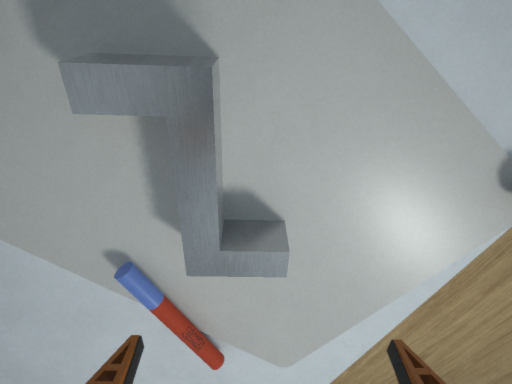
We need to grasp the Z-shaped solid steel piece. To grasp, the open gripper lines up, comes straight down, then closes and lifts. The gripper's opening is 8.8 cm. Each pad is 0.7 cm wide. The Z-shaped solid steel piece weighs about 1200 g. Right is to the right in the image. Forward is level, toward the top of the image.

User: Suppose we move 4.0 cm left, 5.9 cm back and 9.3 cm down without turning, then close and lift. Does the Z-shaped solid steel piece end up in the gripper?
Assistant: No
